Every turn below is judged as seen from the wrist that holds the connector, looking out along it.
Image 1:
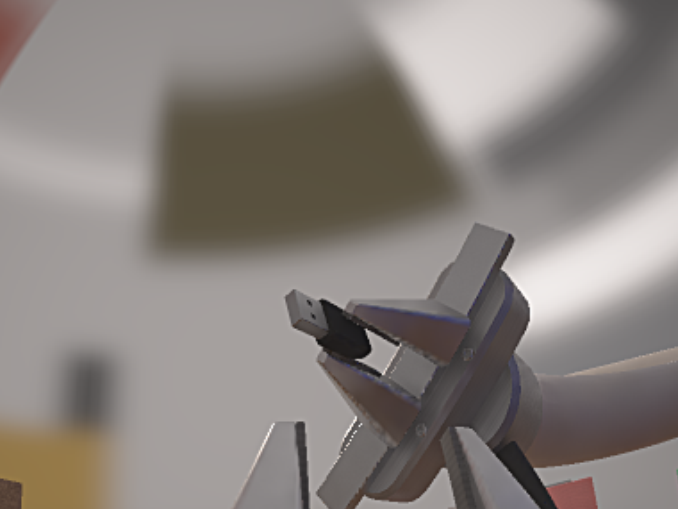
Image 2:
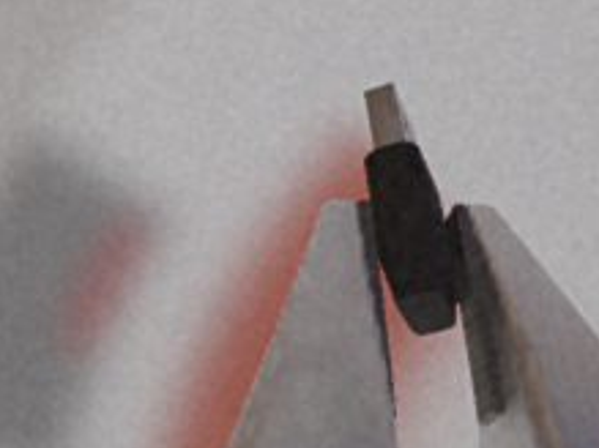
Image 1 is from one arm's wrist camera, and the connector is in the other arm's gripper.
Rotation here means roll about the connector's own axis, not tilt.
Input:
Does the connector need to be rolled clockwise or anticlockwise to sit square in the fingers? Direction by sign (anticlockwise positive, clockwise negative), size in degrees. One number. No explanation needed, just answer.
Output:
-31

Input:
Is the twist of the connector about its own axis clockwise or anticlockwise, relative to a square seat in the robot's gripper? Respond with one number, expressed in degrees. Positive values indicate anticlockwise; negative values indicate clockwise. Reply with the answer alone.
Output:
31
